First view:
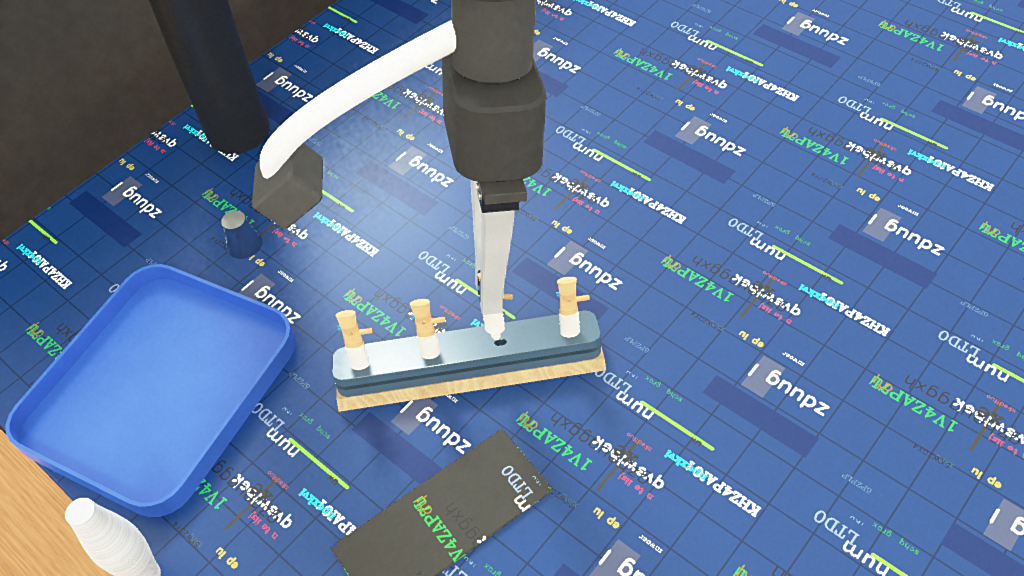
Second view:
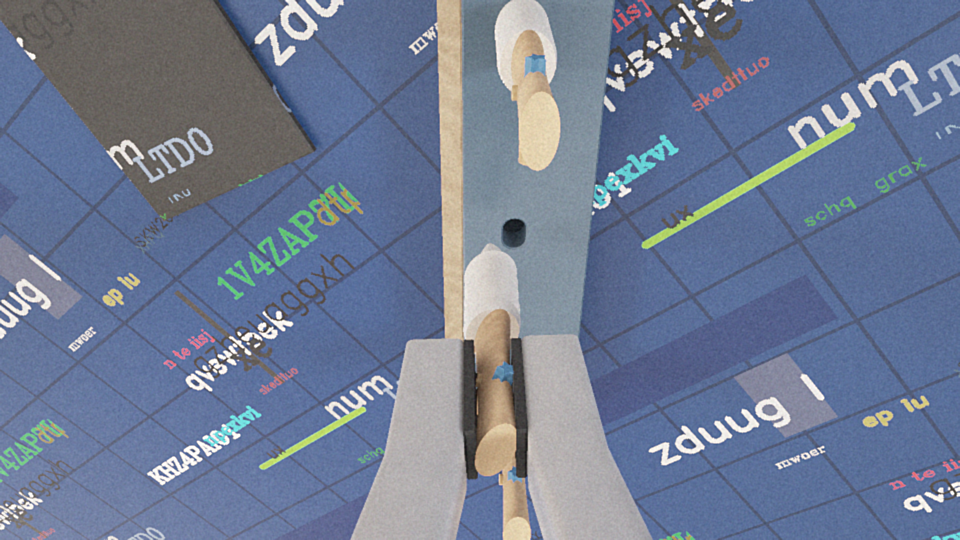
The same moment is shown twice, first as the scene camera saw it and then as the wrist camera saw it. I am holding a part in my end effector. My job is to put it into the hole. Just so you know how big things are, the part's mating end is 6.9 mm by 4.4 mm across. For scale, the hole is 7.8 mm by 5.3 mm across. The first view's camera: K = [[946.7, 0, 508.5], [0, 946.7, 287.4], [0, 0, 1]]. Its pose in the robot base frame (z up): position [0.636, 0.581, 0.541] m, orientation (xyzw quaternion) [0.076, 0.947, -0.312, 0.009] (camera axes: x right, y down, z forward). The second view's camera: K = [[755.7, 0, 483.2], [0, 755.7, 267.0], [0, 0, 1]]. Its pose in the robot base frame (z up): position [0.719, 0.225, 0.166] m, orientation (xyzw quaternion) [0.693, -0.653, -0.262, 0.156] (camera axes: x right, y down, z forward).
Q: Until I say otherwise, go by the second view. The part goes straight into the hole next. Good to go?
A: No. Turn the part 16° counterclockwise, as seen from its rear end. Shift the part 6 mm right and 3 mm to the far side. Then guide it straight in.
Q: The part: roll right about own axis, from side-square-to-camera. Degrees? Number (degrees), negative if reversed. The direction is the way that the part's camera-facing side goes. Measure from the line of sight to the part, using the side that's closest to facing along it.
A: 19
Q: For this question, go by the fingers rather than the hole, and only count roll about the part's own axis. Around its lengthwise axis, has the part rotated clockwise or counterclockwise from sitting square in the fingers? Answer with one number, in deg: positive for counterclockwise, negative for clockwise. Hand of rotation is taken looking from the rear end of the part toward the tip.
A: -19
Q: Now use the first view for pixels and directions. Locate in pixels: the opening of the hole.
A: (500, 342)
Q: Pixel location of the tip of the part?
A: (496, 339)
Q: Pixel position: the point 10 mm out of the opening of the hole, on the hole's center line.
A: (498, 331)
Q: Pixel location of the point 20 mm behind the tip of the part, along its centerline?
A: (493, 317)
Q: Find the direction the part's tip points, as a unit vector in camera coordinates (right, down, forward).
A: [0.09, 0.72, 0.69]
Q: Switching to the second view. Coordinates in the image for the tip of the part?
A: (489, 248)
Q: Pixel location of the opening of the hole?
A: (514, 234)
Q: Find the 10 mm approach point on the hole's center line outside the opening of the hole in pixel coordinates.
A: (516, 258)
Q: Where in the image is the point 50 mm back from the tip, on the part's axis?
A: (495, 417)
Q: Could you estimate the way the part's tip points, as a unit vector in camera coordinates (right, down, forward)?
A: [-0.01, -0.57, 0.82]
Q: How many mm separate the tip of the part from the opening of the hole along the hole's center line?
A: 10 mm
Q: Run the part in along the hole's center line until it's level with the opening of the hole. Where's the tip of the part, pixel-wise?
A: (488, 225)
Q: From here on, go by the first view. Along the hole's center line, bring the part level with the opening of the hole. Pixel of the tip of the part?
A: (497, 349)
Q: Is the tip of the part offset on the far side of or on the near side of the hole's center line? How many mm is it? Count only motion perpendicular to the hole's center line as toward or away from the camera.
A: near side, 6 mm
